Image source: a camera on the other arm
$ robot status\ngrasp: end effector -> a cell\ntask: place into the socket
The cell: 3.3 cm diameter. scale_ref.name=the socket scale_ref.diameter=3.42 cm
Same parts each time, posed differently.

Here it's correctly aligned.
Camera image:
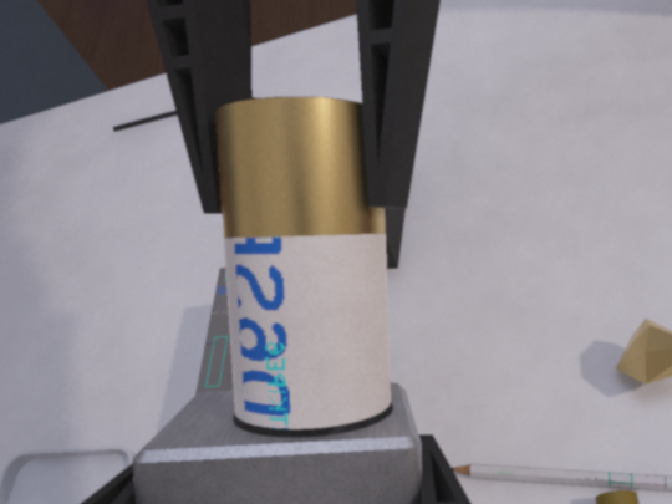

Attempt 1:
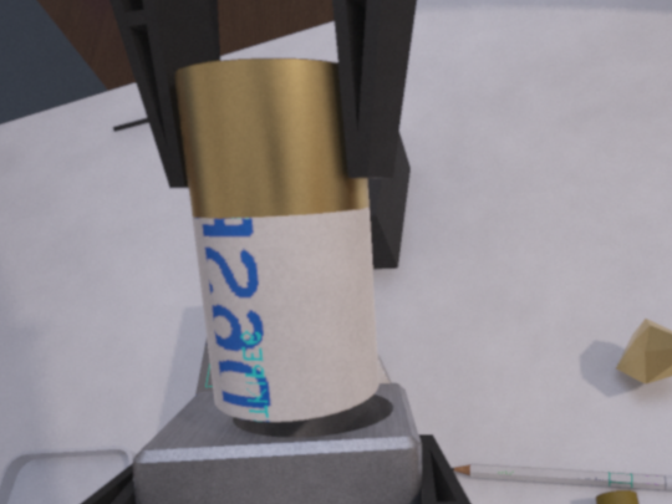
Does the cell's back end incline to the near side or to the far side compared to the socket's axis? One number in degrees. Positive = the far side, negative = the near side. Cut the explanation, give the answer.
-5

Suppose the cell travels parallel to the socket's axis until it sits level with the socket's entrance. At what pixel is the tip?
[300, 419]

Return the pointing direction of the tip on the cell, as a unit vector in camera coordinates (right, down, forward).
[0.04, 0.97, 0.22]

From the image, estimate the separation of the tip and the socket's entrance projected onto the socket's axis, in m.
0.0063 m

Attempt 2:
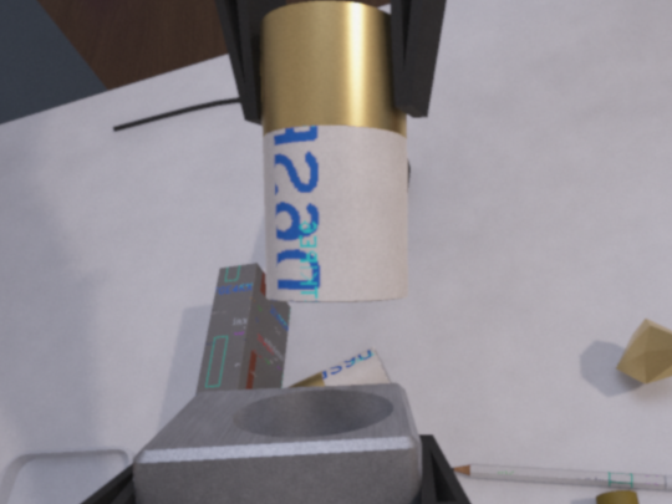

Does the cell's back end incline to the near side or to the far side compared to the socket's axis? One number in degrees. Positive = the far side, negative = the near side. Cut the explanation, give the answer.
+2

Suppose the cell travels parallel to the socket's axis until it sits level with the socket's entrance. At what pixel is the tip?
[342, 391]

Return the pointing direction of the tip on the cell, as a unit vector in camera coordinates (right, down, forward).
[0.01, 1.00, 0.08]

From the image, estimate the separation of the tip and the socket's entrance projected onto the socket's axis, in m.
0.0227 m

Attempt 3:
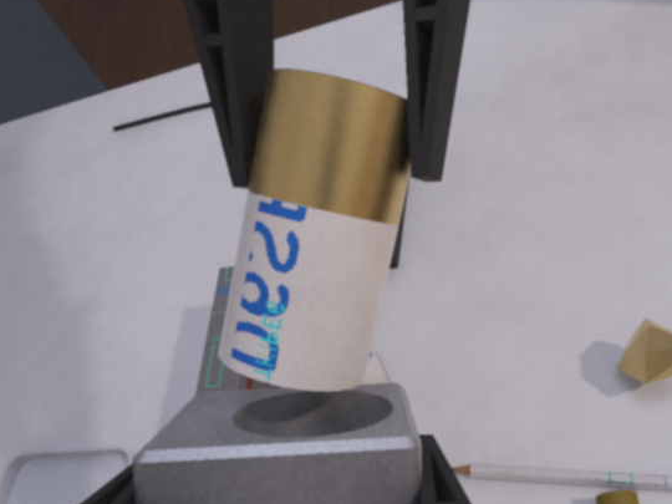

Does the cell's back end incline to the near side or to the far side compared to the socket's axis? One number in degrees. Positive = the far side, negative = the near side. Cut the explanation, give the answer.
-5

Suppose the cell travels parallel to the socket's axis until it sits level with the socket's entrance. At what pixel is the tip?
[294, 400]

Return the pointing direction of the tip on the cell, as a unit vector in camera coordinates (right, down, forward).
[-0.22, 0.96, 0.16]

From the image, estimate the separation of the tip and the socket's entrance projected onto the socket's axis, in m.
0.0082 m

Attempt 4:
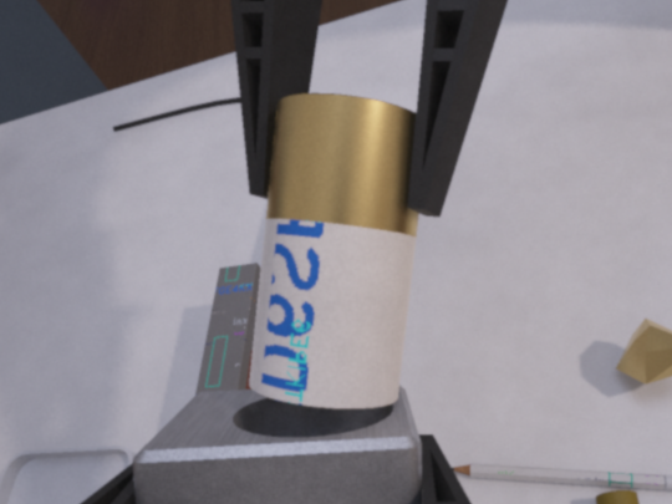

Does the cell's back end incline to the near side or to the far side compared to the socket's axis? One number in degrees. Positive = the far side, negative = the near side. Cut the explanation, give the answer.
+2

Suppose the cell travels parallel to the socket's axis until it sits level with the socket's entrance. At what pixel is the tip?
[325, 403]

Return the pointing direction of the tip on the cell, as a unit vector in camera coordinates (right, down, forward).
[-0.11, 0.99, 0.06]

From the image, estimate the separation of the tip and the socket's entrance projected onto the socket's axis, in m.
0.0028 m

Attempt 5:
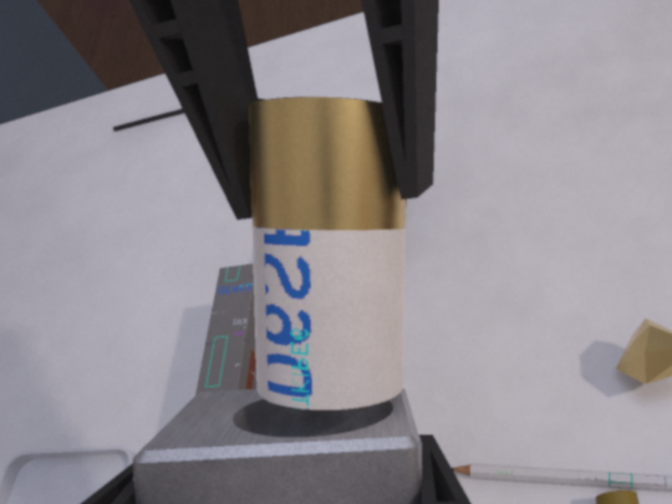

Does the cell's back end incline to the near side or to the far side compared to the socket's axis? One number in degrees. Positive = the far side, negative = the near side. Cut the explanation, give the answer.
-3

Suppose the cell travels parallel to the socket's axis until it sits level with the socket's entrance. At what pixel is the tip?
[331, 399]

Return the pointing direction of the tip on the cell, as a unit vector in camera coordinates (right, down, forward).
[-0.01, 0.99, 0.17]

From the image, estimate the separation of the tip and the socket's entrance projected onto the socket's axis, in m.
0.0030 m

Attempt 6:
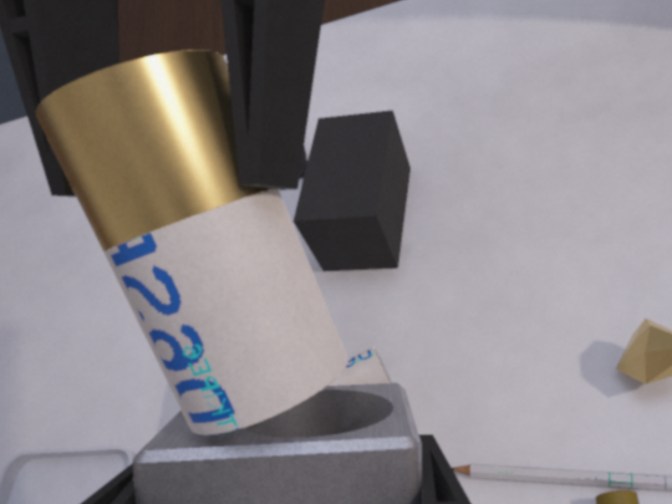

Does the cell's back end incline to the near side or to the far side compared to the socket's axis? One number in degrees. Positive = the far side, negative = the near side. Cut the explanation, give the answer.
-3

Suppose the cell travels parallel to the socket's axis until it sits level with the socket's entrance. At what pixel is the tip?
[273, 424]

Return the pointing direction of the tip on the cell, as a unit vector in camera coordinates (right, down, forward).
[0.35, 0.91, 0.22]

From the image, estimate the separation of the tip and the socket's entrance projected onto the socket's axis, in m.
0.0070 m

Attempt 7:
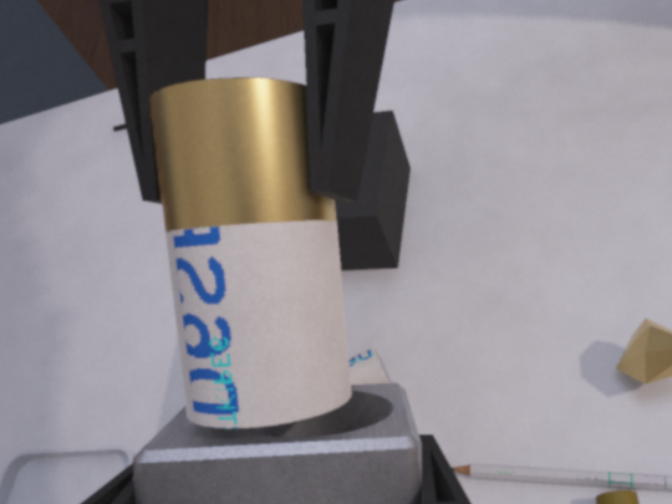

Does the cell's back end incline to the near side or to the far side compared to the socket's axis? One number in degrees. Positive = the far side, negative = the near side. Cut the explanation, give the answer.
+1

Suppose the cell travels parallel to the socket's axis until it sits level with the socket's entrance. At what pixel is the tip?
[272, 419]

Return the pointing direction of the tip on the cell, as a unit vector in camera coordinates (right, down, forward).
[0.07, 0.99, 0.11]

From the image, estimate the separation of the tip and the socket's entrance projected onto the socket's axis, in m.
0.0032 m
